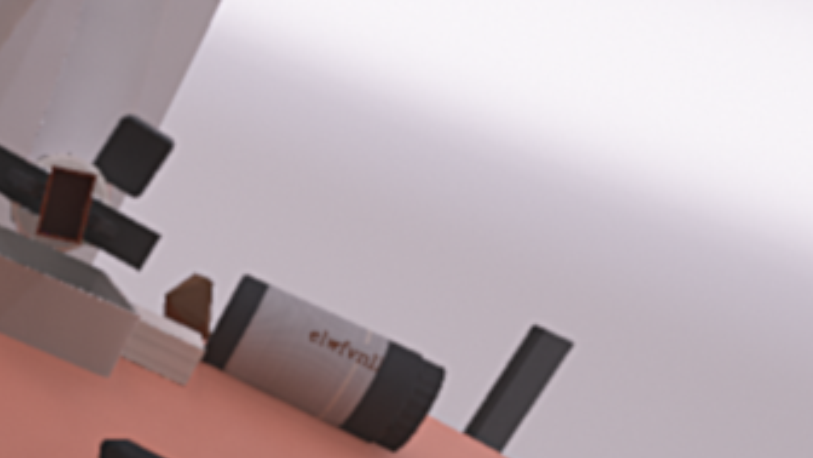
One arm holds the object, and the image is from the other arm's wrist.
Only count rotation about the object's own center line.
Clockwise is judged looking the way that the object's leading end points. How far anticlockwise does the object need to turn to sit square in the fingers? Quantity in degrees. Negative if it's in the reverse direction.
+17

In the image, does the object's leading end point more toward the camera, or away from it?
toward

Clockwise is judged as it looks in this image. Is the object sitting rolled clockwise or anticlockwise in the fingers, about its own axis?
anticlockwise
